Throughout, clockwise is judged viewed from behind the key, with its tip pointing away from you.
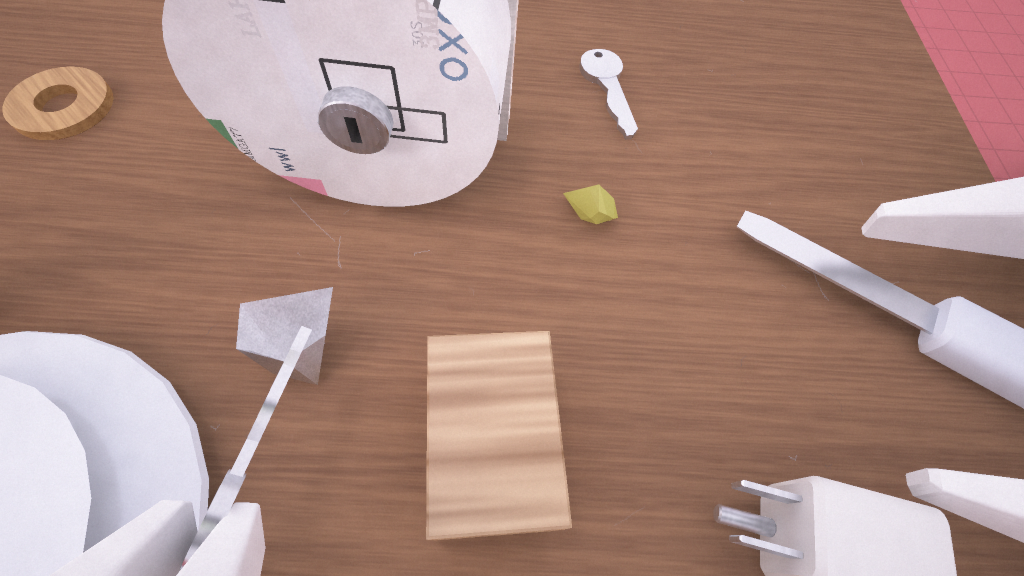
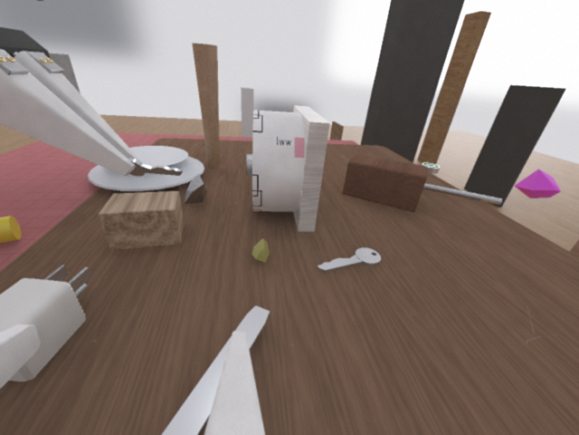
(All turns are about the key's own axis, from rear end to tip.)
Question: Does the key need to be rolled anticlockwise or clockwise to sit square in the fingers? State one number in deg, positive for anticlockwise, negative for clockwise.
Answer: +24.3
